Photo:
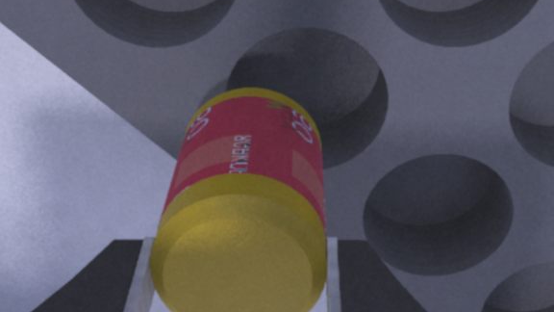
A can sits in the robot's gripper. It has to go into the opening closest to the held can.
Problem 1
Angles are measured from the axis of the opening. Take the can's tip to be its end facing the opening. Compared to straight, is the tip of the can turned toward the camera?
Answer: No

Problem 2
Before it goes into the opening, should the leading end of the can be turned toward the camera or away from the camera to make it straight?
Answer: toward

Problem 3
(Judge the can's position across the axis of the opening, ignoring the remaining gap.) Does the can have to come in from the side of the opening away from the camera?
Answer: Yes

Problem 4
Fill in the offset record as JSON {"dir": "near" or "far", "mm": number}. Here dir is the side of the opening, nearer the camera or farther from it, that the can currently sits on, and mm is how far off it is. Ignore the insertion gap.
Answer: {"dir": "far", "mm": 3.1}

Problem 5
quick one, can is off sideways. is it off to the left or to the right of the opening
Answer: to the left
